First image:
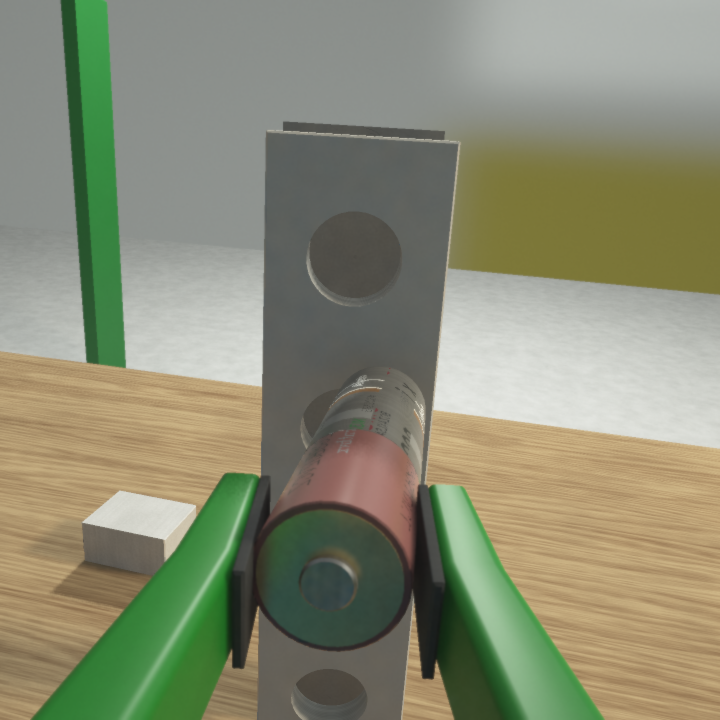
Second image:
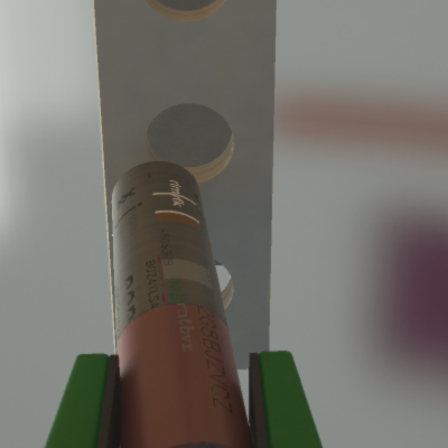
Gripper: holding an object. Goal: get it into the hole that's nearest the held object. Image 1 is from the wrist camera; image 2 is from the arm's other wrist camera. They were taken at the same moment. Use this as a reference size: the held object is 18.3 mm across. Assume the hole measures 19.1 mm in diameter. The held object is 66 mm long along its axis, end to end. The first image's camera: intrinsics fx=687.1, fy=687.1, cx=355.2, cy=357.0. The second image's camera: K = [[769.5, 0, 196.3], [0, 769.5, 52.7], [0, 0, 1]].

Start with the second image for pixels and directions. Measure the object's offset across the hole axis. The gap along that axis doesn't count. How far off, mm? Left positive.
6 mm
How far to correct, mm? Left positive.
-6 mm
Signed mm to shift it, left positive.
-6 mm
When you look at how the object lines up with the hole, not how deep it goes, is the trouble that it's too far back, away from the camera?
Yes
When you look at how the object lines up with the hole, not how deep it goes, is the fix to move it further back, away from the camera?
No
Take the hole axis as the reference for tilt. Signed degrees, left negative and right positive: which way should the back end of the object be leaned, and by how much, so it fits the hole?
-7°
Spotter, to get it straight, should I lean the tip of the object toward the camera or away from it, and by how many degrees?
Away from the camera, 5°
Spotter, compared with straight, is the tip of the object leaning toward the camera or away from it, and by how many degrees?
Toward the camera, 5°
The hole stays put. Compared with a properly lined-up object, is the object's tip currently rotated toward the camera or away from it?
The tip is rotated 5° toward the camera.
